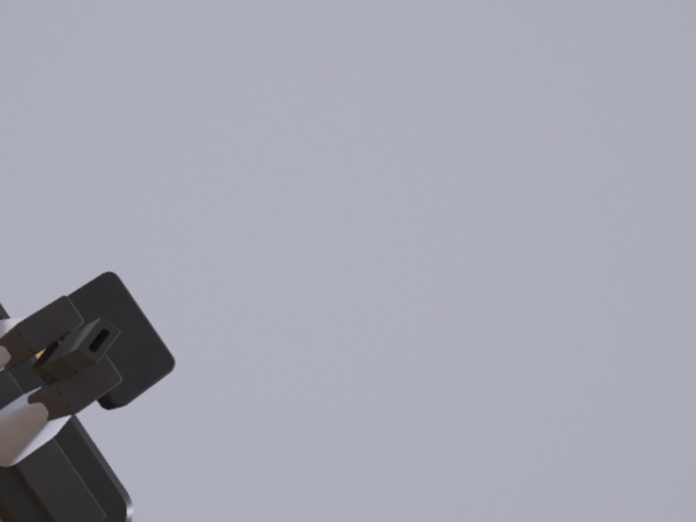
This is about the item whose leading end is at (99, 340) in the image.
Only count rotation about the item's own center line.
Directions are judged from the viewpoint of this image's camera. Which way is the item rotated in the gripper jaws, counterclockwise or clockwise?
Counterclockwise
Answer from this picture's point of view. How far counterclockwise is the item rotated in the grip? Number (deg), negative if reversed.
19
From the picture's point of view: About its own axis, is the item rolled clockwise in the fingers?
No
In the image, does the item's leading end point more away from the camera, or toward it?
Toward
